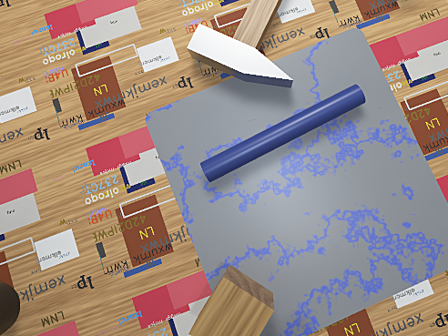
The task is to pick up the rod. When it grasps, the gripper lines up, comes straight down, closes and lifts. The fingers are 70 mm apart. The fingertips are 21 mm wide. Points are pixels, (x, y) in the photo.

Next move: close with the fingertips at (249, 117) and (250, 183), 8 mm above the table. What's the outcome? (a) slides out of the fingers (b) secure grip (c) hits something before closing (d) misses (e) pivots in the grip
b
